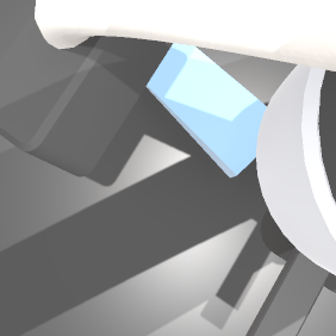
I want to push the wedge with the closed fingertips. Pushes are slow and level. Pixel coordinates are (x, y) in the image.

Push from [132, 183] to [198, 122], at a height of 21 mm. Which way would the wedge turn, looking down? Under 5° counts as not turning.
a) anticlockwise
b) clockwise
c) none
c
